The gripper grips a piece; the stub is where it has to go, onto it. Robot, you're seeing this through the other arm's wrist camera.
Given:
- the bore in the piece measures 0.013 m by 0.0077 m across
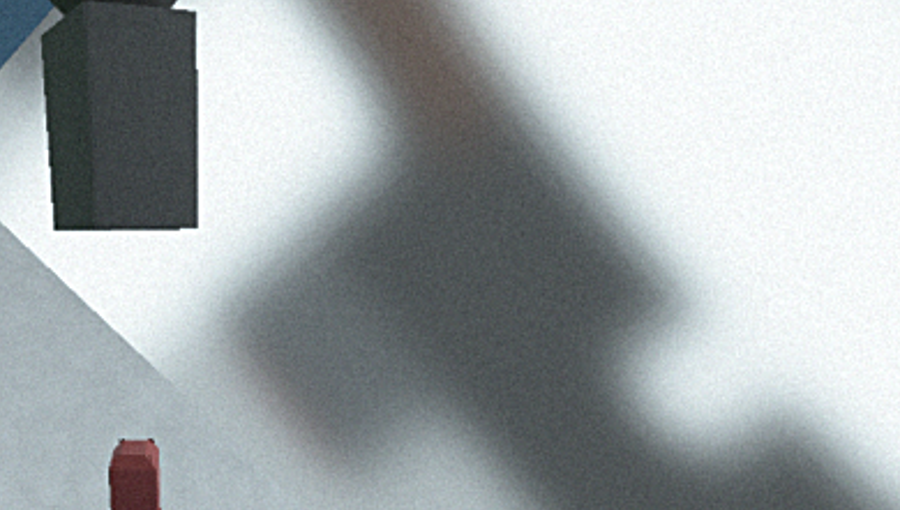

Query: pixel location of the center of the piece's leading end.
(122, 231)
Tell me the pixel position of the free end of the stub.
(134, 446)
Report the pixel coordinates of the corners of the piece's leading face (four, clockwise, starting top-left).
(51, 232), (145, 230), (201, 229), (94, 231)
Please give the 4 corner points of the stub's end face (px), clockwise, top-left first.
(118, 438), (153, 437), (151, 455), (113, 456)
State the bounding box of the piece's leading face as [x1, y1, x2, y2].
[51, 229, 201, 232]
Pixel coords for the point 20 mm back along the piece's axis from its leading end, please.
(115, 45)
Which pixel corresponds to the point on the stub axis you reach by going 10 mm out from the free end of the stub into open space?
(131, 375)
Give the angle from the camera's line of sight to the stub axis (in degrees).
76°
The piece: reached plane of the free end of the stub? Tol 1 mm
no
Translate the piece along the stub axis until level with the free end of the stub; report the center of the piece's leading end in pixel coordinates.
(131, 454)
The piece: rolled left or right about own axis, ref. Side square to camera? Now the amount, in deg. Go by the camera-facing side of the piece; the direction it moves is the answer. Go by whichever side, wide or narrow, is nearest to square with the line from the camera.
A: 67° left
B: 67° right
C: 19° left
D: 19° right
D
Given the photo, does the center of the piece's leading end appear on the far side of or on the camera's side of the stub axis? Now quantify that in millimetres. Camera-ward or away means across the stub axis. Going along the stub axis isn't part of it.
camera's side, 4.5 mm
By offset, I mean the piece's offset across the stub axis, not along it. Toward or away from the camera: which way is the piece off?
Toward the camera
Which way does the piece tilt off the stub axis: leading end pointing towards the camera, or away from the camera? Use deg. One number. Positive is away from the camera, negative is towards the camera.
0
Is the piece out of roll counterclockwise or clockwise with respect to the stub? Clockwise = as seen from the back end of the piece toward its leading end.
counterclockwise
